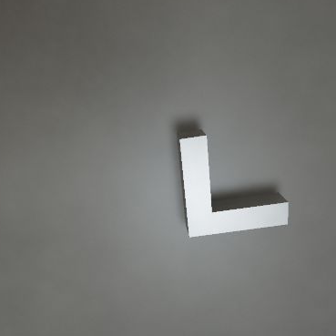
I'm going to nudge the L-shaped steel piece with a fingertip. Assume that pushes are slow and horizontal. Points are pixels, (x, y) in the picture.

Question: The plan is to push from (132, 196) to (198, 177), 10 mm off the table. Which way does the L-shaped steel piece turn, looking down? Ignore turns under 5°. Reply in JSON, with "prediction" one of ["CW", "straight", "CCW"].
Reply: {"prediction": "CW"}
